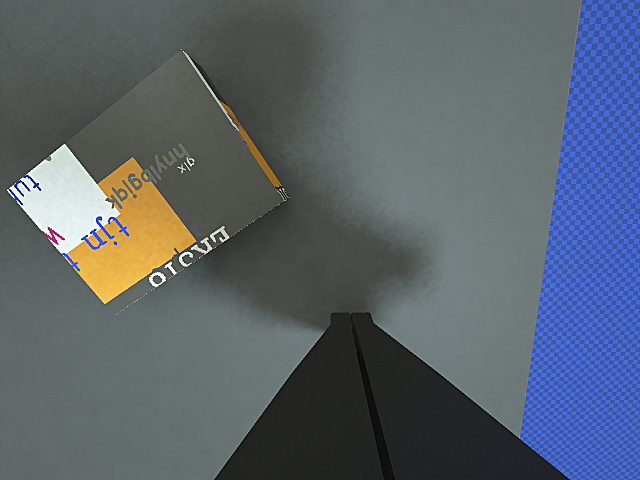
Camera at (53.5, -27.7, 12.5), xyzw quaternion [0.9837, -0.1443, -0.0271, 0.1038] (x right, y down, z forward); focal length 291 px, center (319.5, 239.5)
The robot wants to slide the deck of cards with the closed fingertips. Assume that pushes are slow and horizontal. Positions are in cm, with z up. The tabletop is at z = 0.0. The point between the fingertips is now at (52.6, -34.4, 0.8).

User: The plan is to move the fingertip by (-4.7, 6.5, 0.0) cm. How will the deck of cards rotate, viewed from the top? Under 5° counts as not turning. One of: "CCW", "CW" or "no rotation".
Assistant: no rotation
